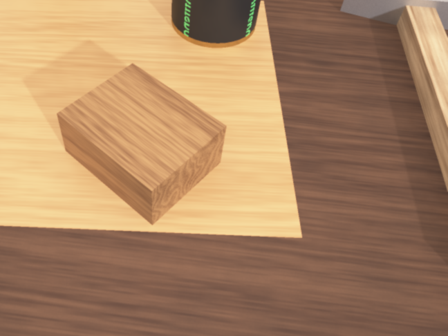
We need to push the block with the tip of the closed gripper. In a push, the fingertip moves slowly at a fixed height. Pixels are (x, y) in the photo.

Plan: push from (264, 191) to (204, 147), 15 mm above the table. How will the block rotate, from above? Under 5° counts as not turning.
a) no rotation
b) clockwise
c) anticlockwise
c
